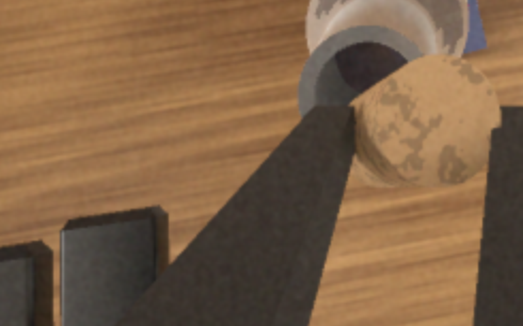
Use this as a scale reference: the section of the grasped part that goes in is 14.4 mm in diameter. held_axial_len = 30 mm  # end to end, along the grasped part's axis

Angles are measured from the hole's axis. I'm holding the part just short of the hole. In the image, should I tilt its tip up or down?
Up
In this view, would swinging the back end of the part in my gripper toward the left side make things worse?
No
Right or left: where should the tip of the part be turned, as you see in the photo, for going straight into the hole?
right
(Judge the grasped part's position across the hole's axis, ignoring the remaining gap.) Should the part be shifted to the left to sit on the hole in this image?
Yes
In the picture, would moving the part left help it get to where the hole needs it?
Yes
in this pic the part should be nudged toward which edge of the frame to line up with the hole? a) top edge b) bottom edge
a
